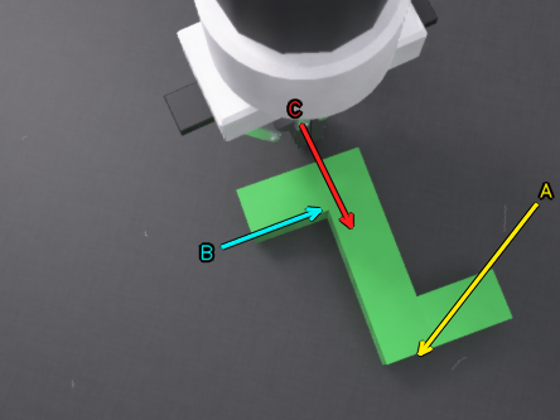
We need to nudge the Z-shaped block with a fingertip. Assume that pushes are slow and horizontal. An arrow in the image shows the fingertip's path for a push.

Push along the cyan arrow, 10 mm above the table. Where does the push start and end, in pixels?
From (222, 247) to (319, 210)

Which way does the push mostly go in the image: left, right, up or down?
right

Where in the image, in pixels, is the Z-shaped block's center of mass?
(370, 255)

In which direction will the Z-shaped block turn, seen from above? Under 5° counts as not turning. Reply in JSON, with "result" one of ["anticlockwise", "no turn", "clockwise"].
{"result": "clockwise"}
